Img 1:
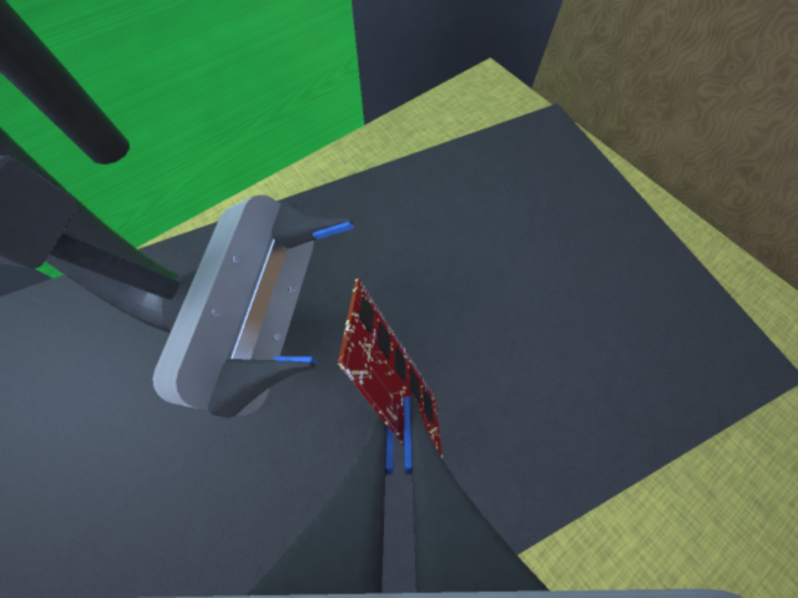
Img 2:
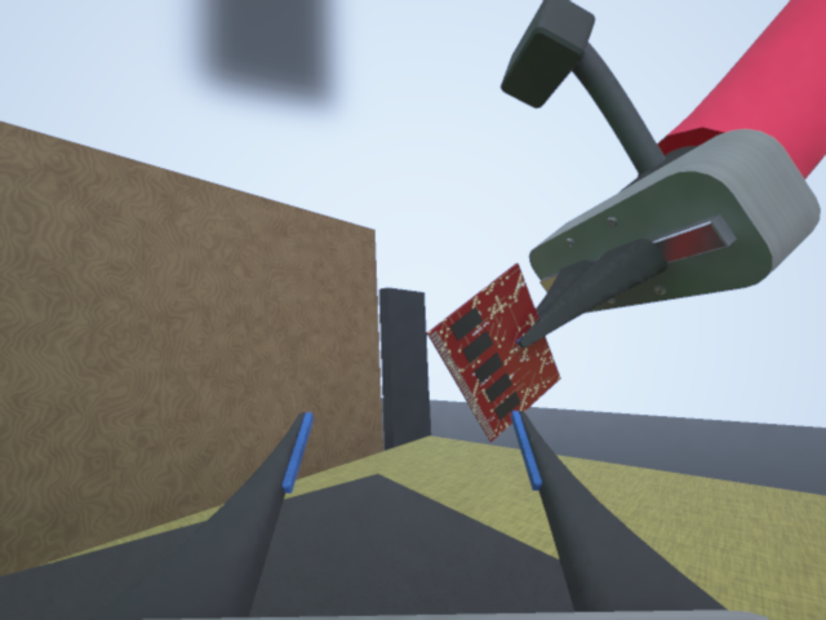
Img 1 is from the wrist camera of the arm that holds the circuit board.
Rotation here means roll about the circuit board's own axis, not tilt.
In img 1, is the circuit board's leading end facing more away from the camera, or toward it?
Away

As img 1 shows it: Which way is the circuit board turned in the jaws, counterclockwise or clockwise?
Counterclockwise

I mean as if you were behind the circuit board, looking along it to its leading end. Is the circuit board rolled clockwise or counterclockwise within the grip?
Counterclockwise

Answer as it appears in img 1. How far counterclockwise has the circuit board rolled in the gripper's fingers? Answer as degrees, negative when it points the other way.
27
